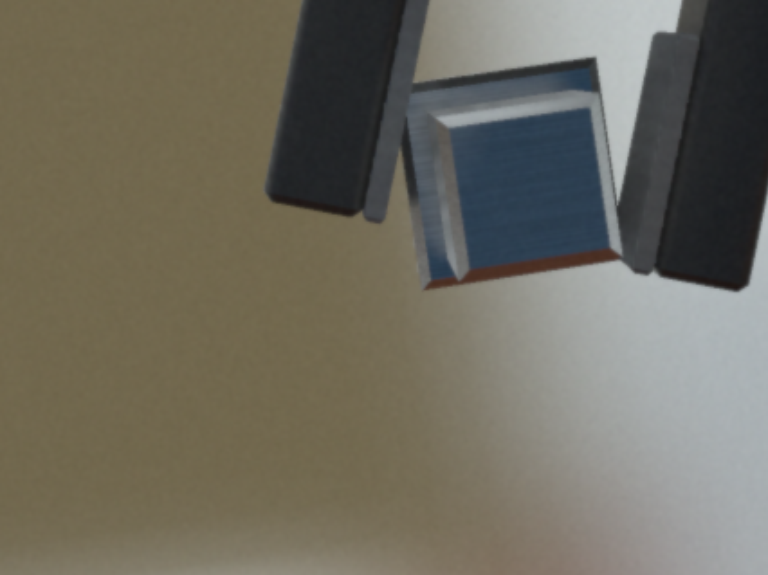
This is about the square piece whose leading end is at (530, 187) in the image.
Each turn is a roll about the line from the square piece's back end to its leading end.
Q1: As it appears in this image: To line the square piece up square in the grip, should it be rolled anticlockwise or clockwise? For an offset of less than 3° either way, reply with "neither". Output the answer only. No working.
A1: clockwise
